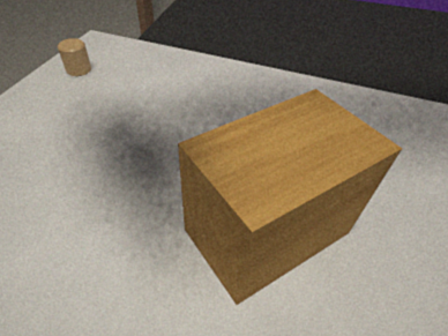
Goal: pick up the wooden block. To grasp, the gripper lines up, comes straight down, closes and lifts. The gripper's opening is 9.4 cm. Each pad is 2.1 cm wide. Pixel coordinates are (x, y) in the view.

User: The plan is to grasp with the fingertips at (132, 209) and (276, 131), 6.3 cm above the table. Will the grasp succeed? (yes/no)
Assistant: no
